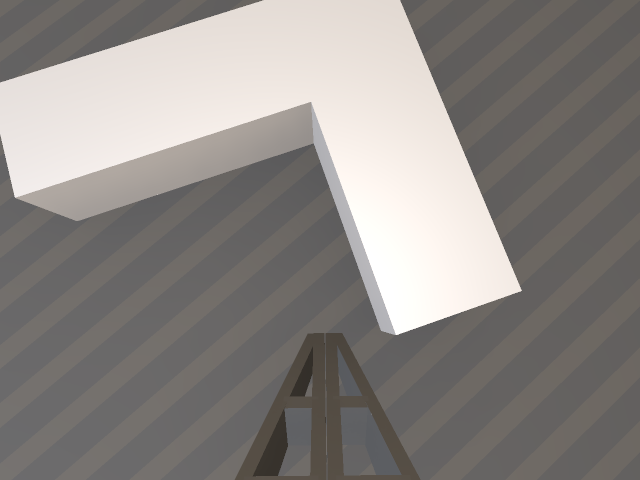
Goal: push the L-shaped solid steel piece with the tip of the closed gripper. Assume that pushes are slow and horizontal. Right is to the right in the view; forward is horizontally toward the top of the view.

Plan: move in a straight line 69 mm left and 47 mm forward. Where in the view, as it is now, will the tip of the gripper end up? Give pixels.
[68, 166]

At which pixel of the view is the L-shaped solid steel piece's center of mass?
[284, 137]

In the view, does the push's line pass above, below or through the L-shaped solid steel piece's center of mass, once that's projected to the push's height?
Below it

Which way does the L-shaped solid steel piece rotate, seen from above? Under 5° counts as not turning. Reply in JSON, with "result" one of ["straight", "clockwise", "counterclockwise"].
{"result": "clockwise"}

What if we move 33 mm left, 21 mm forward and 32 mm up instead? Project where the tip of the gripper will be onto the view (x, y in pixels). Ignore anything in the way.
[152, 242]
